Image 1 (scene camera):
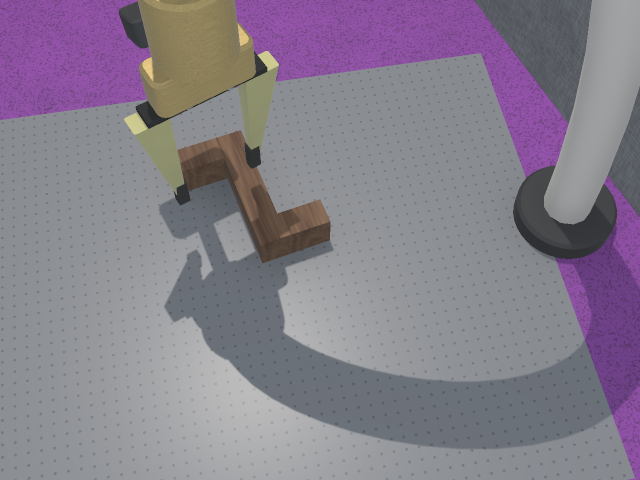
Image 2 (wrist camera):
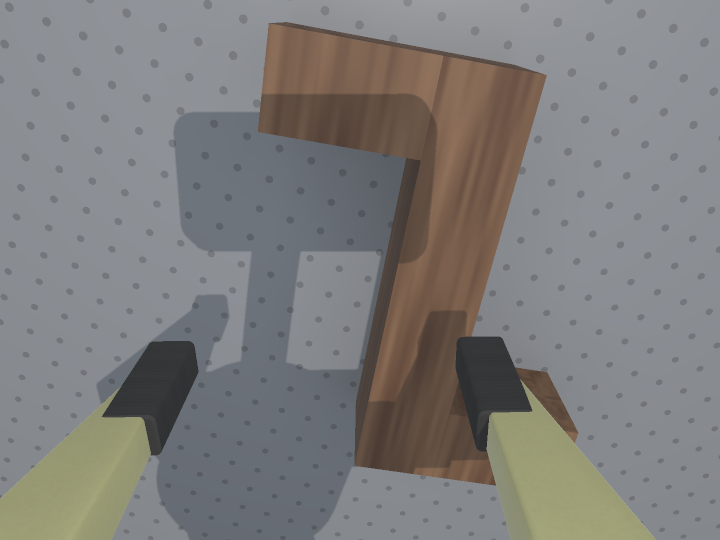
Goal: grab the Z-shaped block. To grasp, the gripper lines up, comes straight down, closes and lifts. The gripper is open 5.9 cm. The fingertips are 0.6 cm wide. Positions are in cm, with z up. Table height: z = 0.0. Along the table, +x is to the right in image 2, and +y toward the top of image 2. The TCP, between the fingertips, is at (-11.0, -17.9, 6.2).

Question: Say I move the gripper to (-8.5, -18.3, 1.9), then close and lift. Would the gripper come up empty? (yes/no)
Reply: no

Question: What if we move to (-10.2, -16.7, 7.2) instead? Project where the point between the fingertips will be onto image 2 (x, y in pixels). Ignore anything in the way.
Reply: (359, 331)

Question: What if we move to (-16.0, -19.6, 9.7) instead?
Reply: (44, 539)
